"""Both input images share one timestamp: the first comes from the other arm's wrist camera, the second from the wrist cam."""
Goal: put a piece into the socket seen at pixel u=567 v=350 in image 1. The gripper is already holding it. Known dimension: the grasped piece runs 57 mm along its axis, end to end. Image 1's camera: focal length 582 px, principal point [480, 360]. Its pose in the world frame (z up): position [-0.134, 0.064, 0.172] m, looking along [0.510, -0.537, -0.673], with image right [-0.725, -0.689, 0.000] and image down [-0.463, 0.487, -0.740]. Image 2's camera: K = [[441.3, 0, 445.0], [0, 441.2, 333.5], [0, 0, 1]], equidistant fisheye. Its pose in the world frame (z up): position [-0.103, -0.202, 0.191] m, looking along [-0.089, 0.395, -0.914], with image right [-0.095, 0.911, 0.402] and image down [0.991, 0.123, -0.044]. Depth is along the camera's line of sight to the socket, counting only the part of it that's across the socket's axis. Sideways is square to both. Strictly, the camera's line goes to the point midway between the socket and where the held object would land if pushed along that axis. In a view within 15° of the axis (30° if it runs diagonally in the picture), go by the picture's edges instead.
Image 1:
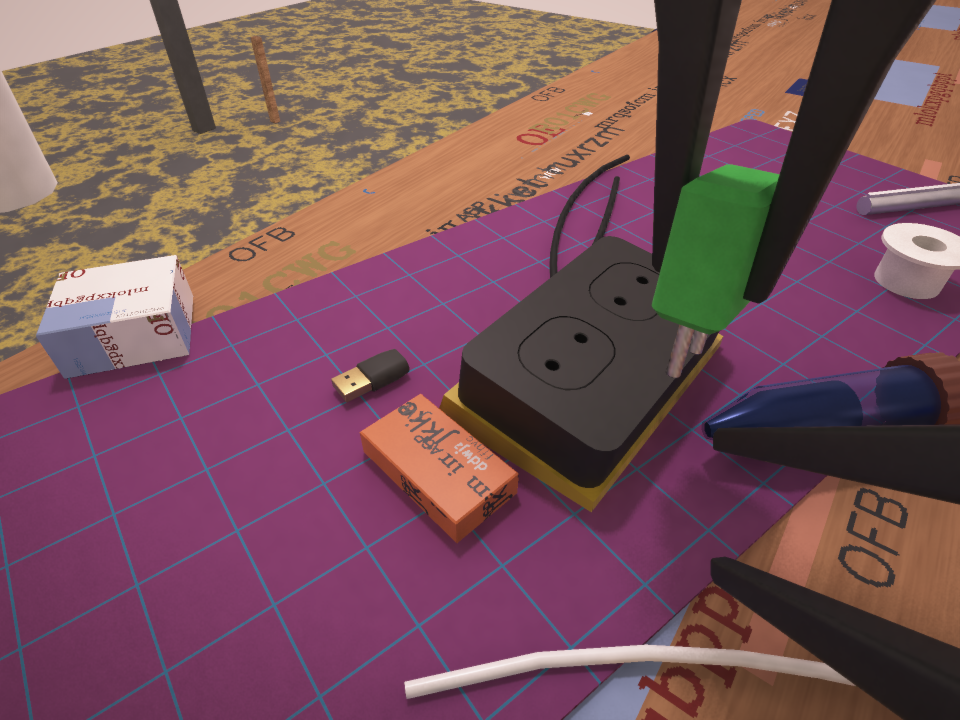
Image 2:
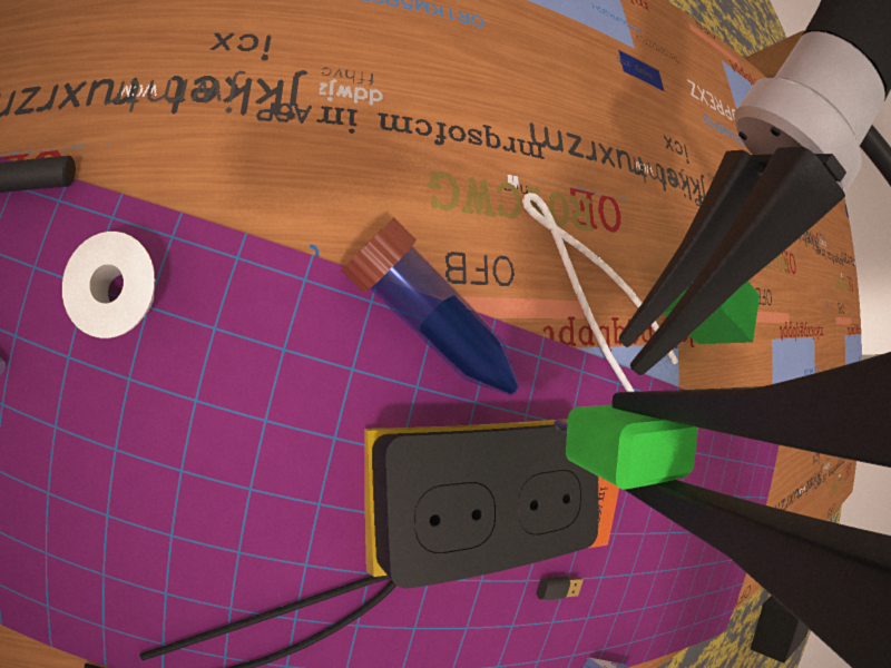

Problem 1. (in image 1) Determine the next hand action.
Swing the piece's back end 7° to the right and 14° nearer to the camera, pivoting on its tip. Shift the piece 36.9 mm to the left and 8.6 mm further from the camera. Then slide it straight in.
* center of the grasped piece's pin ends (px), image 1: [684, 363]
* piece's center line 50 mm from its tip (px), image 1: [733, 204]
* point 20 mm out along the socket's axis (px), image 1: [579, 309]
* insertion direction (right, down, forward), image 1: [-0.10, 0.68, 0.73]
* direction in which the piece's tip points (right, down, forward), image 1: [-0.08, 0.85, 0.52]
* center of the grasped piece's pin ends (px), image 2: [578, 422]
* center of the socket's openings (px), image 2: [551, 502]
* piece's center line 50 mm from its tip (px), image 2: [651, 449]
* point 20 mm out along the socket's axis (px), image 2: [579, 508]
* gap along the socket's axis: 21.5 mm
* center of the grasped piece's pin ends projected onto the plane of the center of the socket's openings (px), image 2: [547, 422]
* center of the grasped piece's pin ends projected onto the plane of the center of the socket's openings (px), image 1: [661, 406]

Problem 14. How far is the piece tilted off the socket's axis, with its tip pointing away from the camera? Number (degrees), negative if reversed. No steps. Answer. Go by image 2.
9

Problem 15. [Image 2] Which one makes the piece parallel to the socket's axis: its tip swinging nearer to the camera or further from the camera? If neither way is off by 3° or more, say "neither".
nearer

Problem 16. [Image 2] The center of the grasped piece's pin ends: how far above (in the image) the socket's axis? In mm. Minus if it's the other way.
36.8
